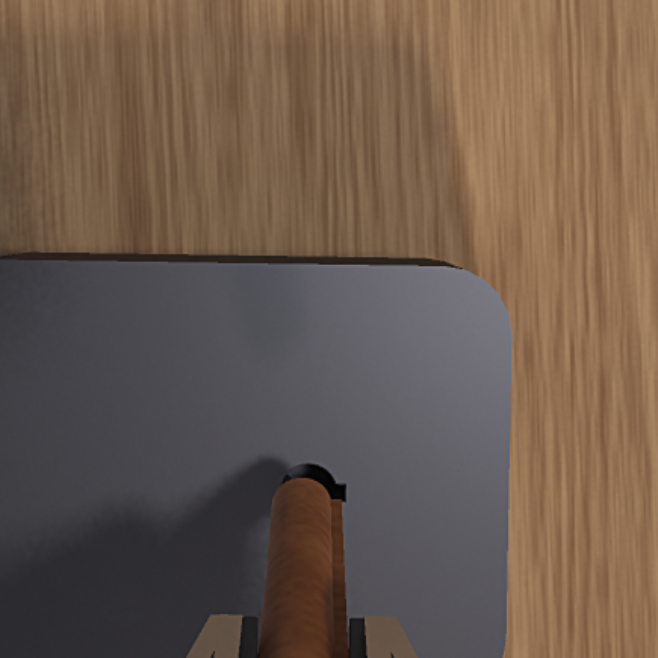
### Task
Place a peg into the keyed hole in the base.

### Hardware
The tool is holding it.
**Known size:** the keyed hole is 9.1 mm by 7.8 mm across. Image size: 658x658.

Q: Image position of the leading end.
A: (301, 504)
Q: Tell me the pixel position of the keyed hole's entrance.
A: (308, 492)
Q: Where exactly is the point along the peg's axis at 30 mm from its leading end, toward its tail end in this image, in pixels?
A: (298, 620)
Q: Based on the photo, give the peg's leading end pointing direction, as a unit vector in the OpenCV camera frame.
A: [-0.01, -0.18, 0.98]
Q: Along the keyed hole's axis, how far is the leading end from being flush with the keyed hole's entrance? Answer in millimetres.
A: Hard to tell when looking along the axis: probably 0 to 18 mm. A look from the side would help.
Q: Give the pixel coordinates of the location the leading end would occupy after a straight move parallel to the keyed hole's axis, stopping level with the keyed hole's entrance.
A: (302, 478)
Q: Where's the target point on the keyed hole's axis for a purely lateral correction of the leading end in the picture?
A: (308, 519)
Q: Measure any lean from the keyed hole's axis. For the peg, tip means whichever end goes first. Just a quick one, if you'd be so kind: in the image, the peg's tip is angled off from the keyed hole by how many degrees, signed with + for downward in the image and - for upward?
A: -9.5°
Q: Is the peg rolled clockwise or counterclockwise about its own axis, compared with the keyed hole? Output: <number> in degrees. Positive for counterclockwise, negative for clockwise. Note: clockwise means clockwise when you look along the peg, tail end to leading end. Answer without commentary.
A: 0.0
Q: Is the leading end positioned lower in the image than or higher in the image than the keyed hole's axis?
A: higher
